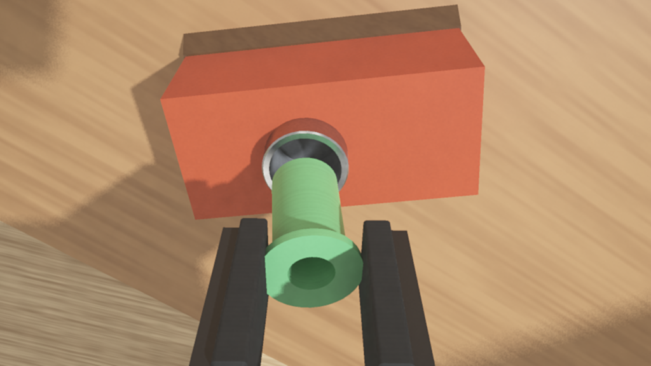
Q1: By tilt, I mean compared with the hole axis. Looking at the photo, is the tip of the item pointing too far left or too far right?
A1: It's pointing too far left.
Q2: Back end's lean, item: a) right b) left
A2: a
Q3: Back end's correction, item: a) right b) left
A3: b
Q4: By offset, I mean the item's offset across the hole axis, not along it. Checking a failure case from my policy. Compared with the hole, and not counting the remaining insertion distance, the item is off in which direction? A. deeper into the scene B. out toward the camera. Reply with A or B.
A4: A
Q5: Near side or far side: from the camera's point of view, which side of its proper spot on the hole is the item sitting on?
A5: Far side
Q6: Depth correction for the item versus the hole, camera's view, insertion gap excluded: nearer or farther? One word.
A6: nearer
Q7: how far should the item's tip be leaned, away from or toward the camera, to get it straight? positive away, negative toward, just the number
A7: +5°
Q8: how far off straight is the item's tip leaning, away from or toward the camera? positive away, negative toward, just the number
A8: -5°
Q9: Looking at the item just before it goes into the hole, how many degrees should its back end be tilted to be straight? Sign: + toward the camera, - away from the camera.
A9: +5°
